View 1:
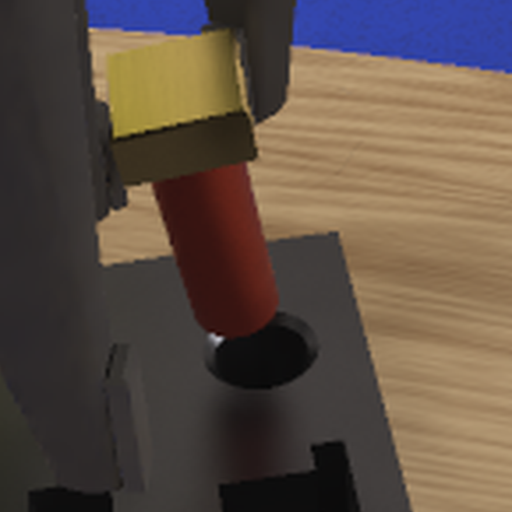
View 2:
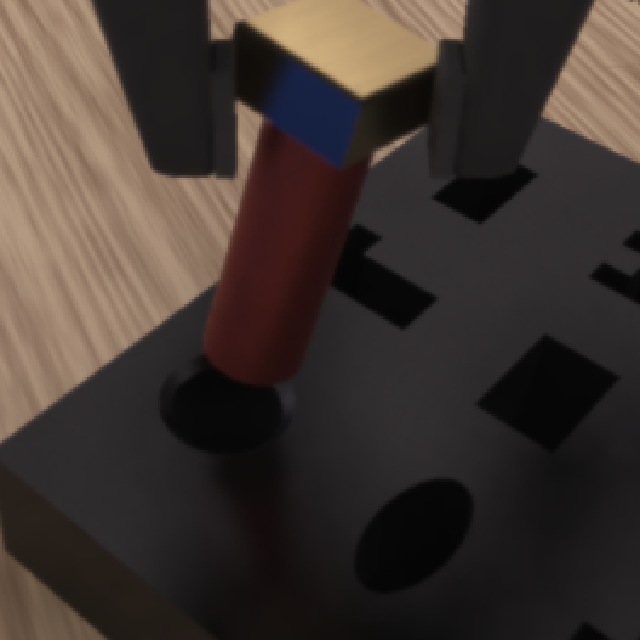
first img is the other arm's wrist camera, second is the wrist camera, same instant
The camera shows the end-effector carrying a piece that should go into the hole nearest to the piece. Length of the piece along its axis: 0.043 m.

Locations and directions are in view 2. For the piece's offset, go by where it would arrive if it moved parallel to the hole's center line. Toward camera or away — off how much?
0.9 mm toward the camera.

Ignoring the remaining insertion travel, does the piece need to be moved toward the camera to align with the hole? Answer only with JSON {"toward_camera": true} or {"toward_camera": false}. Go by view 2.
{"toward_camera": false}

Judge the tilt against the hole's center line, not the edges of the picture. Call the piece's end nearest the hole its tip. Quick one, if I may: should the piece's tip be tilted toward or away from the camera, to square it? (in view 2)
Away

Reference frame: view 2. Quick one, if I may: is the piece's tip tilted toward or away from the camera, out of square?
Toward

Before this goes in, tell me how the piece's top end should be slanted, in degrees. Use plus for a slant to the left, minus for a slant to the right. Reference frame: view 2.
+11°
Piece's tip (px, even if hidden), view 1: (236, 307)
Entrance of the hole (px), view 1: (260, 349)
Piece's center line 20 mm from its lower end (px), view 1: (209, 213)
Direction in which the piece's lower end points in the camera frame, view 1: [0.09, 0.46, 0.88]
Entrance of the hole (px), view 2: (226, 401)
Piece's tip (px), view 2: (251, 354)
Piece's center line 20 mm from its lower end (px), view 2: (291, 223)
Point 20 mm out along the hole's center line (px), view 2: (230, 284)
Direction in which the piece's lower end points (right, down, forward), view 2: [-0.23, 0.76, 0.60]
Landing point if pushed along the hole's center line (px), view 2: (249, 407)
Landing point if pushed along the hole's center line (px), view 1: (243, 356)

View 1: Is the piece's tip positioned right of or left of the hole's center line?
Left

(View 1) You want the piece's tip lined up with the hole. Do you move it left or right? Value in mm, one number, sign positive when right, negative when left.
2.6

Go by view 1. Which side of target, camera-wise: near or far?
Near.

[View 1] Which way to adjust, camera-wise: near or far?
Far.
